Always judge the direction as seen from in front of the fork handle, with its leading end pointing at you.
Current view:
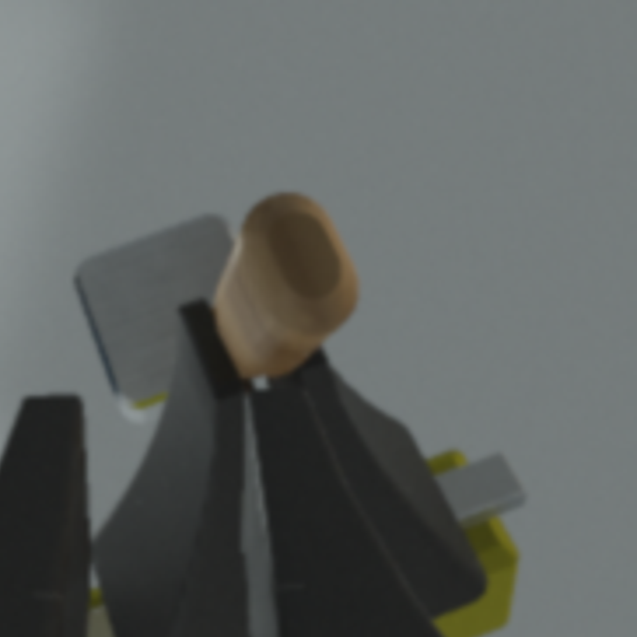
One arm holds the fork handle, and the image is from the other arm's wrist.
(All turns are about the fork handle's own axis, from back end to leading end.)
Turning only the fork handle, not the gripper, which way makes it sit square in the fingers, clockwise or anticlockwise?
Clockwise
